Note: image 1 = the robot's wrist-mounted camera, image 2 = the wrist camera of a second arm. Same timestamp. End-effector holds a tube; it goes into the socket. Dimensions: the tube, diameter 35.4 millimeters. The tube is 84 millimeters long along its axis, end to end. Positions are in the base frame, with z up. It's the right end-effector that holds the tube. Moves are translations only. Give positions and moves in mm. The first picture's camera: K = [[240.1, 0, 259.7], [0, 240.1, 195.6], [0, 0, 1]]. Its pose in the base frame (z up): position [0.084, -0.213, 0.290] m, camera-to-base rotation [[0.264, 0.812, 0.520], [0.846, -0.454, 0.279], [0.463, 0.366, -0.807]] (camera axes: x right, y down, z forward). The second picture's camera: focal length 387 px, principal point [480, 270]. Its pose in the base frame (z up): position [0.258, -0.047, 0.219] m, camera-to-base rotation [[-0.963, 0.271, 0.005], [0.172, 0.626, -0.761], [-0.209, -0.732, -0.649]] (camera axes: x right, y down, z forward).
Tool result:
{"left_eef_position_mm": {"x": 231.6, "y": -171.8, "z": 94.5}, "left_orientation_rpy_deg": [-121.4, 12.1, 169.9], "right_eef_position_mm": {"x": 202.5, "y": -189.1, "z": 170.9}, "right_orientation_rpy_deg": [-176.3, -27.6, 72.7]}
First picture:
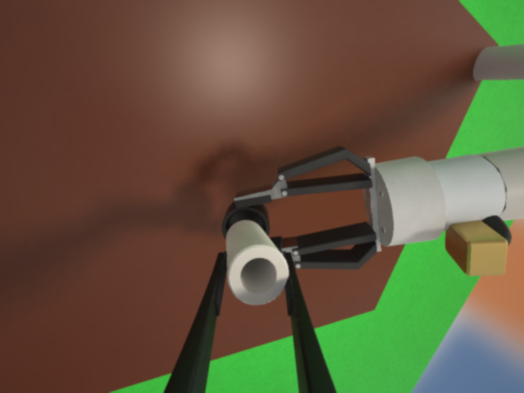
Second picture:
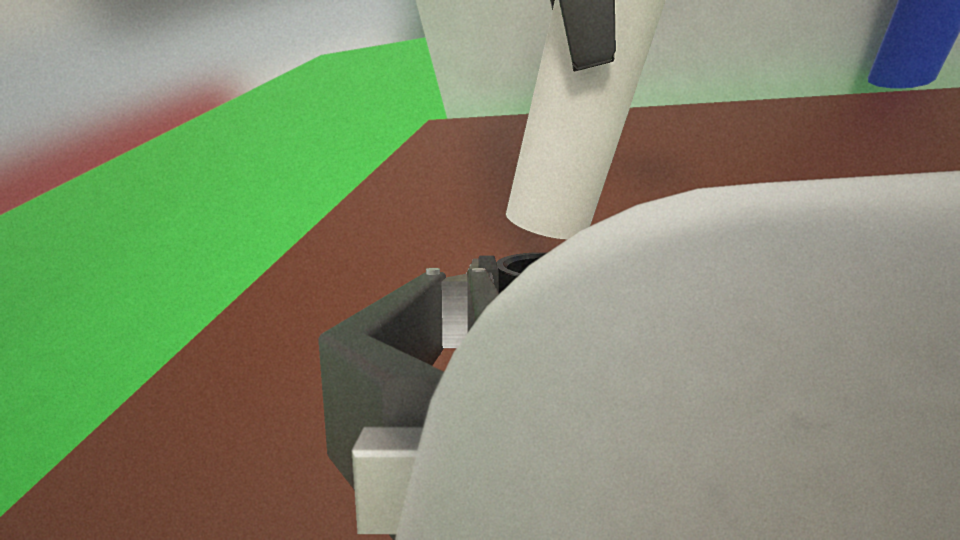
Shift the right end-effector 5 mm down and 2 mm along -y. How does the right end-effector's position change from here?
{"x": 0.0, "y": -2.0, "z": -5.0}
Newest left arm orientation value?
[-121.4, 12.1, 169.9]
